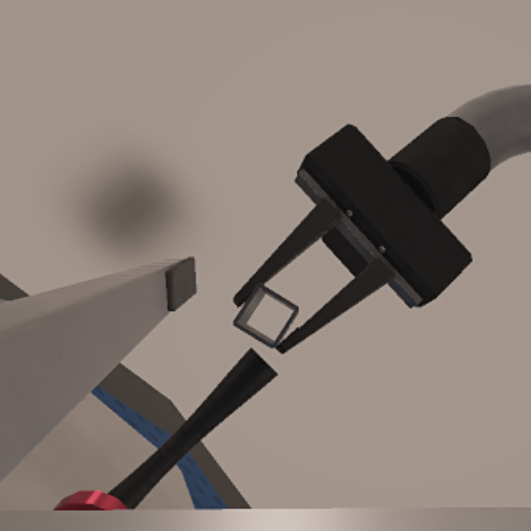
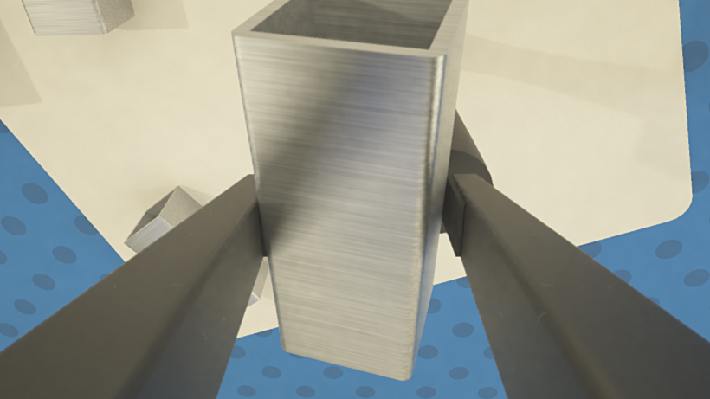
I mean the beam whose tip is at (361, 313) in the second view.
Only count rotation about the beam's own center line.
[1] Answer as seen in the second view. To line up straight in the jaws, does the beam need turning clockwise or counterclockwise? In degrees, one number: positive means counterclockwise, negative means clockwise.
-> +16
